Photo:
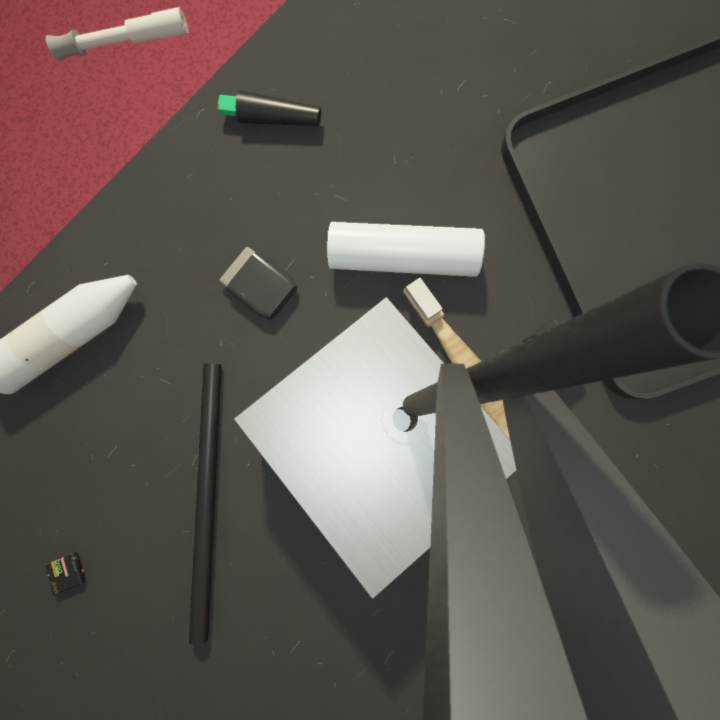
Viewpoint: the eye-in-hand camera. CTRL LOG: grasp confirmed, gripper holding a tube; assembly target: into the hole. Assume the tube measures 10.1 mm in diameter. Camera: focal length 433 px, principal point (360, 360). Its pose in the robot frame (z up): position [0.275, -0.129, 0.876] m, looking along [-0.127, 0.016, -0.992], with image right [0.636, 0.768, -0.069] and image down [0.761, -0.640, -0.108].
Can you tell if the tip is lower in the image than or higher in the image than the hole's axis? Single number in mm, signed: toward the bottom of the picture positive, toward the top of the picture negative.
-6
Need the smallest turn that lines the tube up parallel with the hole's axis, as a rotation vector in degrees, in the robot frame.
[3, -3, 0]
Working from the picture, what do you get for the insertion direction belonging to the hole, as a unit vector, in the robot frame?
[0.00, -0.09, -1.00]
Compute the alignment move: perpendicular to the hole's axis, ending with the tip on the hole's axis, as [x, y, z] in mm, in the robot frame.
[2.4, -5.7, 0.5]
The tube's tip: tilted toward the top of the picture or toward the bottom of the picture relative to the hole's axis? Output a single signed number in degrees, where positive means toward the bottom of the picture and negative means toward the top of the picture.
0.1
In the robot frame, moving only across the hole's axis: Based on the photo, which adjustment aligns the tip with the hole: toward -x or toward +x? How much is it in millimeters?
+x, 2 mm
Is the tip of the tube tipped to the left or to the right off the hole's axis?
left
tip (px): (413, 405)
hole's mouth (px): (405, 418)
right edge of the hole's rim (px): (418, 418)
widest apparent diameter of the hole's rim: 26 px
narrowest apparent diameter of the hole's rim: 25 px
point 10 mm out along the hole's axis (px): (407, 418)
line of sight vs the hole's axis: 6.4°
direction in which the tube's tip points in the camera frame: [-0.08, 0.17, 0.98]
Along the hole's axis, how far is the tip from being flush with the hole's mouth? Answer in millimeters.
Unclear from nearly end-on: probably 0 to 17 mm. A side view would help.
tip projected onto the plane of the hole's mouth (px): (411, 406)
